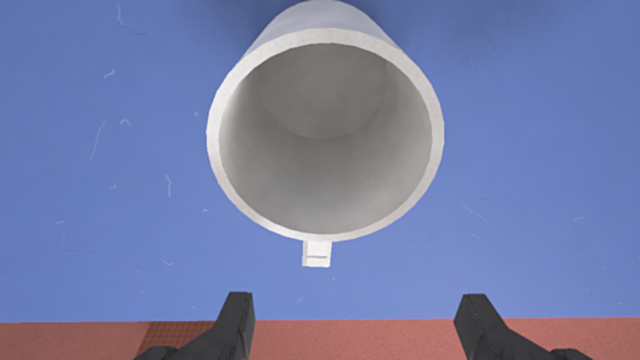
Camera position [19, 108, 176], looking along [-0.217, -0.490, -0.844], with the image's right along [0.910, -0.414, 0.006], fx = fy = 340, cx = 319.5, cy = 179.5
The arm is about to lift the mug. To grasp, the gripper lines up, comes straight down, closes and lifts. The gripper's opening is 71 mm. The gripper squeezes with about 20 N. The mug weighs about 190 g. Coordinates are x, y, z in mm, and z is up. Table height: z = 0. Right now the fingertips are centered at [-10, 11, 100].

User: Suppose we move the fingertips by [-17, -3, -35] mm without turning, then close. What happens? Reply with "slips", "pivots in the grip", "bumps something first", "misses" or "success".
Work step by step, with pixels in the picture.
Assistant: Open fingertips: [236, 253] and [393, 255]
Their height above the table: 65 mm
Way in: clear.
The fingers overlap it by 7 mm from their tips.
Width at the pads: 11 mm
Once gripped, the pads press on it head-on.
Weight: about 190 g
Center of mass: [322, 115], 52 mm horizontally from the middle of where it's gripped
The pads can hold that.
Answer: success

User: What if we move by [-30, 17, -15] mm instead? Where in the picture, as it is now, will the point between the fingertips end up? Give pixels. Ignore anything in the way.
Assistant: [261, 269]

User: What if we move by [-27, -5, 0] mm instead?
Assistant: [295, 335]
